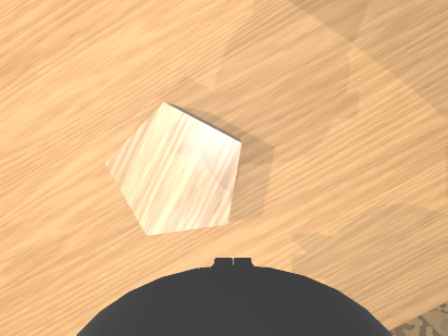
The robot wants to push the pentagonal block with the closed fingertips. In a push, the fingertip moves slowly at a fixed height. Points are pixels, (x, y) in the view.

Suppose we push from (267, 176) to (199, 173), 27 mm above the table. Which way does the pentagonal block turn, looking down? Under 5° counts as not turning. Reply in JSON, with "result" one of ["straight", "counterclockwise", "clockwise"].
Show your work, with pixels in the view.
In the view, it goes mostly left.
The center of mass is at (182, 169).
The push's line passes through the center of mass.
Pushing left, through the center of mass, slides it with almost no turn.
Answer: {"result": "straight"}
